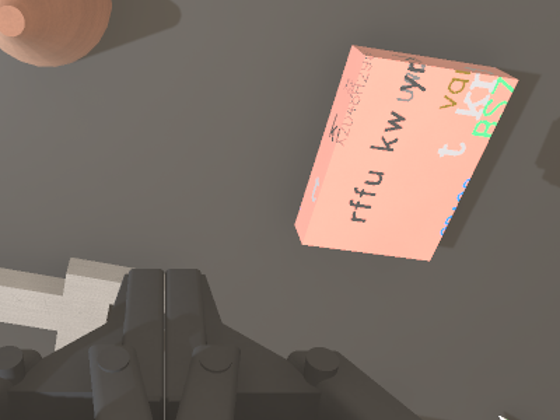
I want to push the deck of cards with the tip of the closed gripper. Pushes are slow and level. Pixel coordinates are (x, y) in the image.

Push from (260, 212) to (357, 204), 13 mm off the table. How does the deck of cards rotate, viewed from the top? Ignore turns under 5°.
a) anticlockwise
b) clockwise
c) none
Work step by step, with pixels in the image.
In the image, it goes mostly right.
The center of mass is at (393, 160). Projected to the push's height, it's at (396, 164).
The push's line passes below the center of mass.
Pushing right, below the center of mass, turns it counterclockwise.
Answer: a
